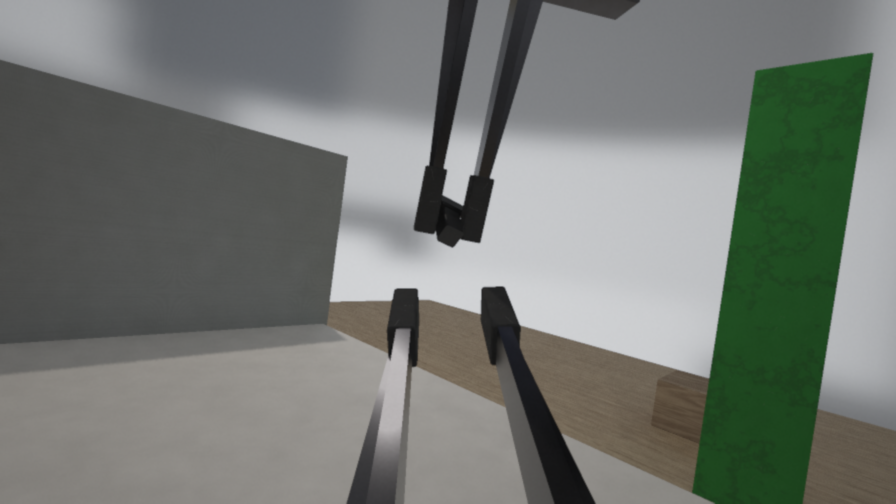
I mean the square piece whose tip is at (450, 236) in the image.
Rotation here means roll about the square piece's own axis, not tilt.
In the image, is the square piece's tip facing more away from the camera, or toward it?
Toward
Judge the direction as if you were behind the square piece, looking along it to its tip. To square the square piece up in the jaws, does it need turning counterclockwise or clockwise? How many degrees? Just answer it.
Clockwise, 20 degrees
